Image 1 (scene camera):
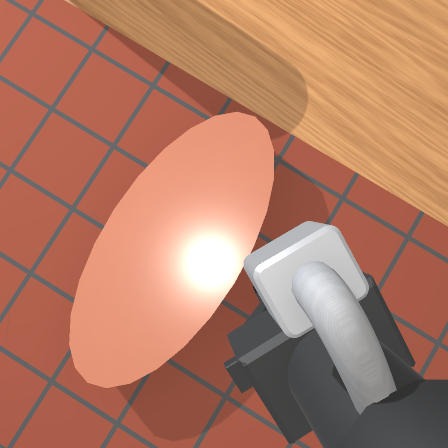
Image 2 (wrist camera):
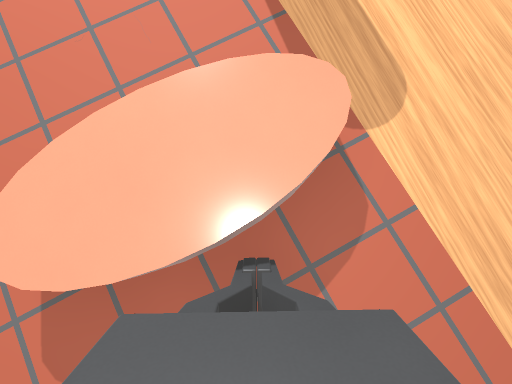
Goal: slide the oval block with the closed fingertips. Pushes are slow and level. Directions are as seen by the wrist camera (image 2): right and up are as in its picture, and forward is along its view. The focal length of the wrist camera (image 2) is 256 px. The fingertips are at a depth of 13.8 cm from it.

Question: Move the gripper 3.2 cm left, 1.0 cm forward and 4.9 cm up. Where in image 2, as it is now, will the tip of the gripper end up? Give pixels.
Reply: [201, 189]

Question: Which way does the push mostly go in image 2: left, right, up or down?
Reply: up

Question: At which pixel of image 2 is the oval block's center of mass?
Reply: [184, 171]

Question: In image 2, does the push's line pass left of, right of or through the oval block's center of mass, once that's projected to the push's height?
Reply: Through it

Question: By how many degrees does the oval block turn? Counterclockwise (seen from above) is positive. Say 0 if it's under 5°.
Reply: 0
